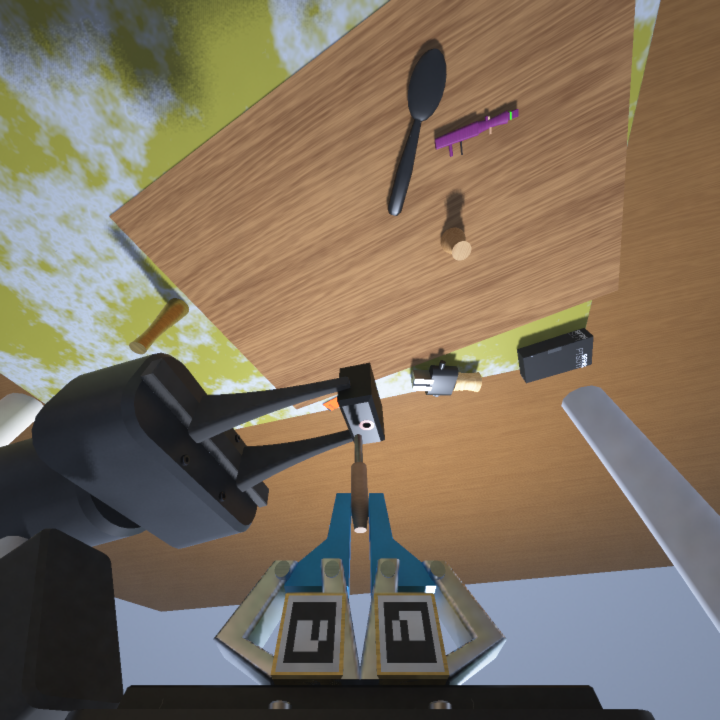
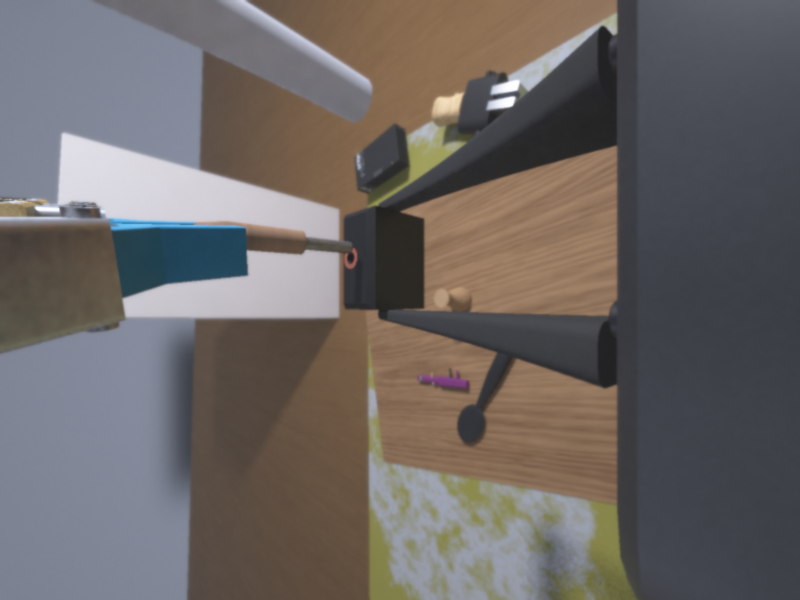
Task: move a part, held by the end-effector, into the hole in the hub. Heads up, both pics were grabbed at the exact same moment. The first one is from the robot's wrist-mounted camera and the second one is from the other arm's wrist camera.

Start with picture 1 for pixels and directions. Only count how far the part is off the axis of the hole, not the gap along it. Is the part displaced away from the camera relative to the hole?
Yes
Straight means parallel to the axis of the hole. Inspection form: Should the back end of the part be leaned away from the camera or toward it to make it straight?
The back end should be leaned 1.7° away from the camera.
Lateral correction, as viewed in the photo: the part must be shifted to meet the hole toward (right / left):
Right
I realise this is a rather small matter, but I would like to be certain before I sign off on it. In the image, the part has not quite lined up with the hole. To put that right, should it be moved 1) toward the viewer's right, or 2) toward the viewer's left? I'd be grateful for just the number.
1
